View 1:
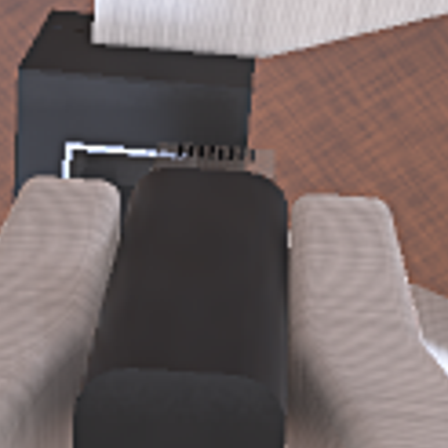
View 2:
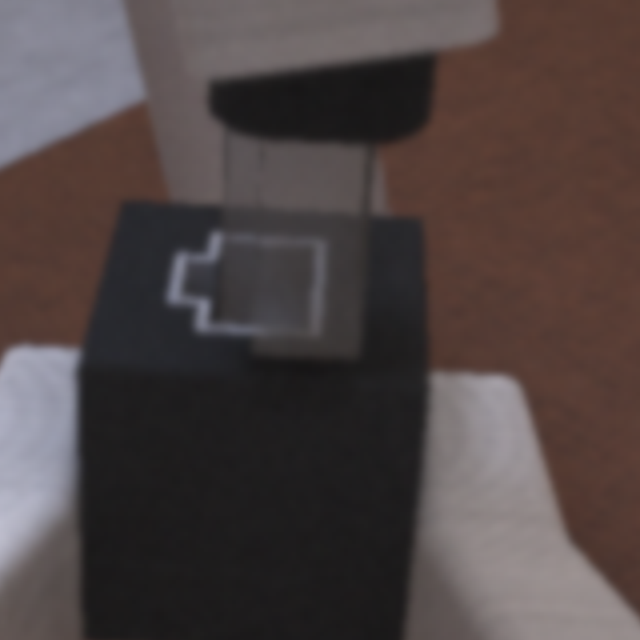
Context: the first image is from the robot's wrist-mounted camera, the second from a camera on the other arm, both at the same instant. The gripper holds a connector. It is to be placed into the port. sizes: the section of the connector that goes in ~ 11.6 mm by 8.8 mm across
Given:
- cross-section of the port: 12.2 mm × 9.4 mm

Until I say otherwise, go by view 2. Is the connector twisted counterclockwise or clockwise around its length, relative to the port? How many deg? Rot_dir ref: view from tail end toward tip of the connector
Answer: counterclockwise, 1°
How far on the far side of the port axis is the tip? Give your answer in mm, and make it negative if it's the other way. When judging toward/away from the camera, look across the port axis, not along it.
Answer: -8.9
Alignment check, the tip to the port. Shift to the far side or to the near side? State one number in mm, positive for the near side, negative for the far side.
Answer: -8.9
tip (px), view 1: [215, 176]
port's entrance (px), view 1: [128, 186]
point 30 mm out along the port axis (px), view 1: [93, 313]
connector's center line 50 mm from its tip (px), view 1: [182, 426]
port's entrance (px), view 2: [263, 283]
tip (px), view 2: [307, 310]
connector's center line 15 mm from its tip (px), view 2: [319, 95]
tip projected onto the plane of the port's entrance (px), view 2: [304, 354]
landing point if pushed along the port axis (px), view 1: [217, 164]
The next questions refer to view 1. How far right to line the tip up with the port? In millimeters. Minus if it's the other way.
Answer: -8.4
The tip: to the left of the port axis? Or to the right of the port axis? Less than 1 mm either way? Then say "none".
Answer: right
